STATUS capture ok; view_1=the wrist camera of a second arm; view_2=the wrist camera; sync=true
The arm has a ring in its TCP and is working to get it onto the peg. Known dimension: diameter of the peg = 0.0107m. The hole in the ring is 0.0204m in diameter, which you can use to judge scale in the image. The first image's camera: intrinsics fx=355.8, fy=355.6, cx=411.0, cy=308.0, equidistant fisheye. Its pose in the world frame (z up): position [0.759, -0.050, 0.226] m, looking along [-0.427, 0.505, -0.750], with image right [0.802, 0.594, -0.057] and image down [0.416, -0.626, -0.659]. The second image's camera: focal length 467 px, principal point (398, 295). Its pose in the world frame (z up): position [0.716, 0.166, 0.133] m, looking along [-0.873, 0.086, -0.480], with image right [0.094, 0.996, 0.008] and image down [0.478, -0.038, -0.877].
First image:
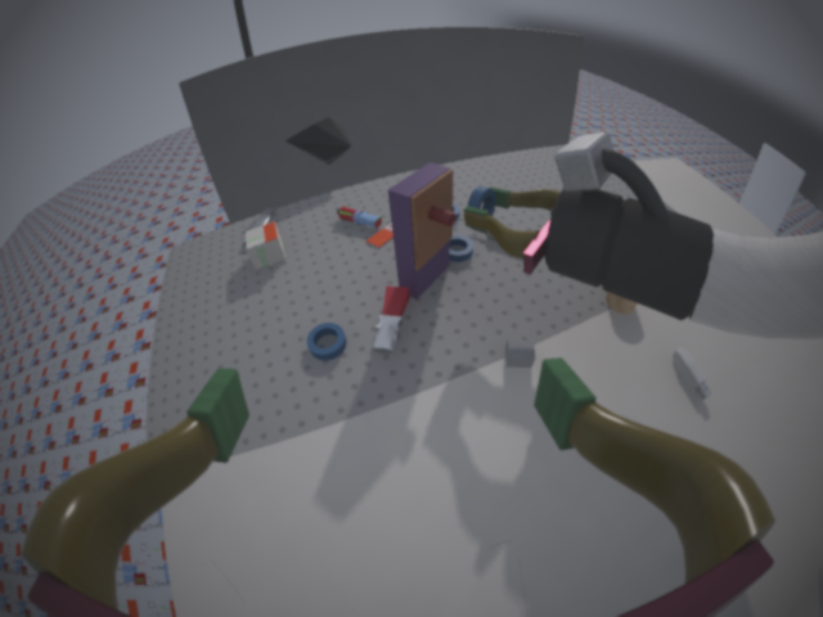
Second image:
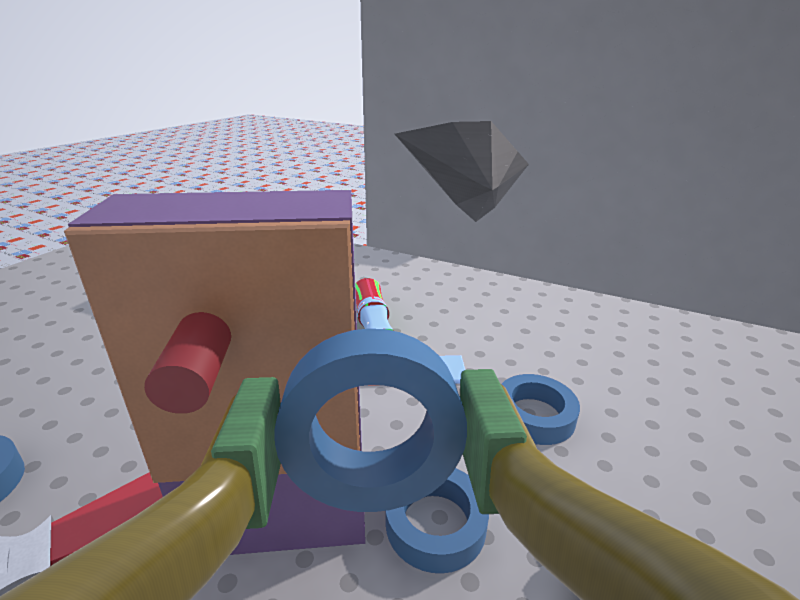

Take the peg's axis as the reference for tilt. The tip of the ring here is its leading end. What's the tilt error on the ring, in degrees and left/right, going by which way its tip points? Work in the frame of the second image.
3° right
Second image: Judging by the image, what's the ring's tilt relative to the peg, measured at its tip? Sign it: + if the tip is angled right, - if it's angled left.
3°
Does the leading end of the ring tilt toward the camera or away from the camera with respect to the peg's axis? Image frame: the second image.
away
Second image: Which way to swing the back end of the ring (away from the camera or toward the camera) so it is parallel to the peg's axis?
away
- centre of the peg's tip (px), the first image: (452, 219)
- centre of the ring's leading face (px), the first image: (476, 205)
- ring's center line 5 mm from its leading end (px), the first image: (482, 206)
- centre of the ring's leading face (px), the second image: (371, 406)
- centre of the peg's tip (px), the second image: (177, 390)
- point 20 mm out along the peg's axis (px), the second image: (130, 485)
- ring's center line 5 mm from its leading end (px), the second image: (371, 423)
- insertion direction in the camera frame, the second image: [-0.09, -0.48, 0.87]
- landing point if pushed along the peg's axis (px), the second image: (370, 398)
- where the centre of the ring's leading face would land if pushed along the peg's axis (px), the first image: (474, 204)
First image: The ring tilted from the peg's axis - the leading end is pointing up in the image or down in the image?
down
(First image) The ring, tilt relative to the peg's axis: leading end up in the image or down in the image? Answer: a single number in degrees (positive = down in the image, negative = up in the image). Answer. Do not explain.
5
